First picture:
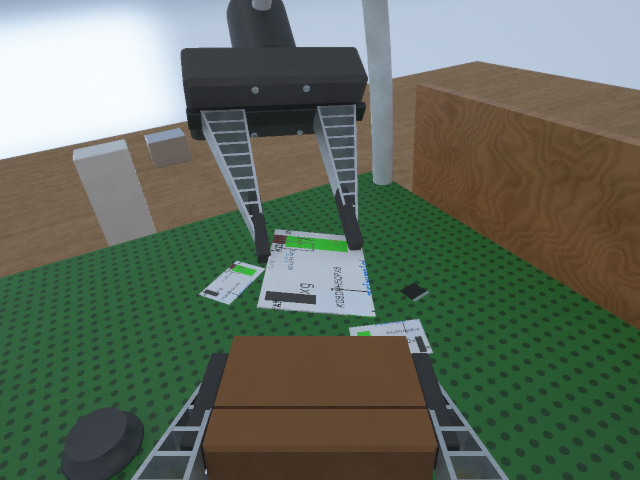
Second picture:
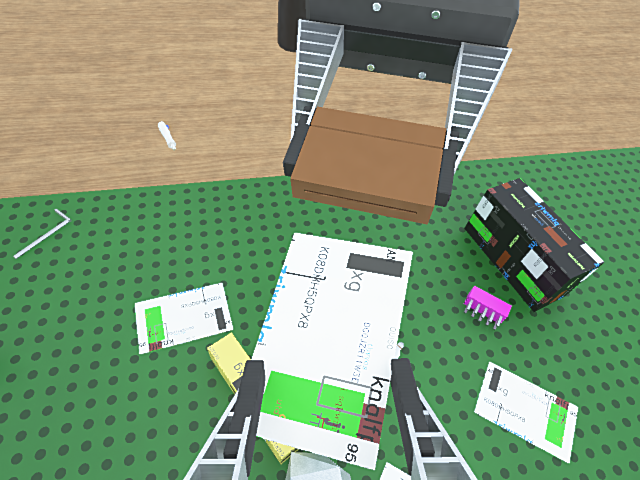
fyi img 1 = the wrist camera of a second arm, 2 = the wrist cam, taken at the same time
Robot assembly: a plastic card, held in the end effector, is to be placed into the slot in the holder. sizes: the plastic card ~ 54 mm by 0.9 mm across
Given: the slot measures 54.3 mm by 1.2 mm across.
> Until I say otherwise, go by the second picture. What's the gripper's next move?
Roll the plastic card 6° clockwise, as seen from its tail end. Shift the plastic card 1.3 mm to the left and 2.2 mm further from the camera. Then guide it straight in.
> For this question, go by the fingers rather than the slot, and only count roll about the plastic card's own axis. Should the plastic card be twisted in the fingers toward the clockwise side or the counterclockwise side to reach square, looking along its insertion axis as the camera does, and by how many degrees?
the clockwise side, 6 degrees
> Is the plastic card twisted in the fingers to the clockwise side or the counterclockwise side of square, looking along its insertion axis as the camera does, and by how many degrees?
the counterclockwise side, 6 degrees
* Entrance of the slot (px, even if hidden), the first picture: (319, 351)
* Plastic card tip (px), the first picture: (316, 312)
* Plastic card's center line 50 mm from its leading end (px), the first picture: (317, 260)
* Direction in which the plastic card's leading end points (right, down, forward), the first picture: [0.00, 0.43, -0.90]
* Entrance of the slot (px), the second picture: (359, 201)
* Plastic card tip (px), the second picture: (351, 242)
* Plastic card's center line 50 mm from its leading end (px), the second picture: (324, 349)
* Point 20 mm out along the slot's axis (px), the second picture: (350, 236)
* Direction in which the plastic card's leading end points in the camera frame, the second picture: [0.25, -0.84, 0.48]
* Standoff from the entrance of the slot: 24.0 mm
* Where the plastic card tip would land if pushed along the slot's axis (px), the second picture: (362, 199)
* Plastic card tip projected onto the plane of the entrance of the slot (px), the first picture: (316, 347)
